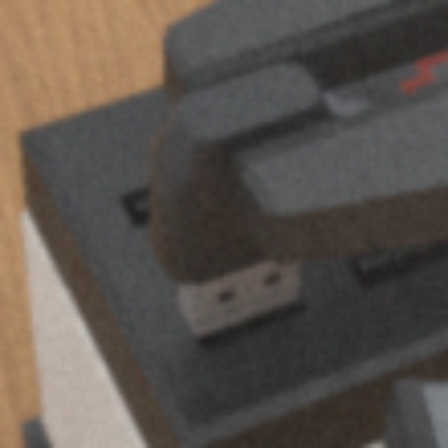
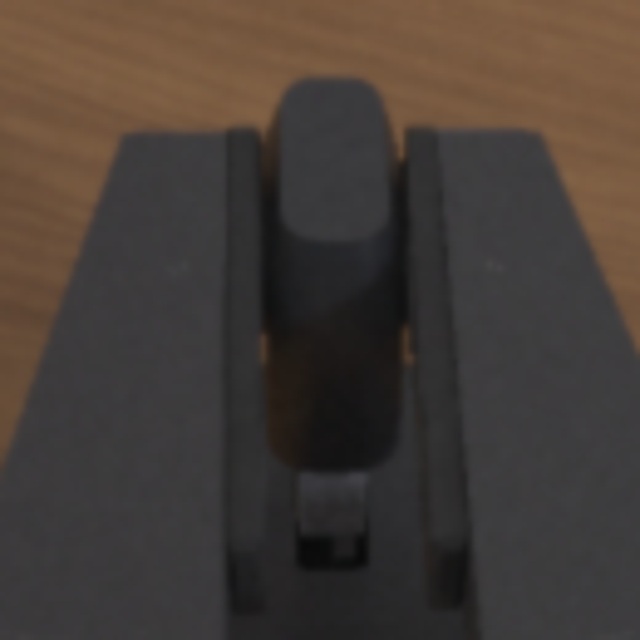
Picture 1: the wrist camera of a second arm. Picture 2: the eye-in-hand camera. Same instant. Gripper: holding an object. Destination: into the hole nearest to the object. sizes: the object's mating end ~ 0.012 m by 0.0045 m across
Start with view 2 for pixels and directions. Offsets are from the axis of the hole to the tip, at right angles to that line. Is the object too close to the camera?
No.
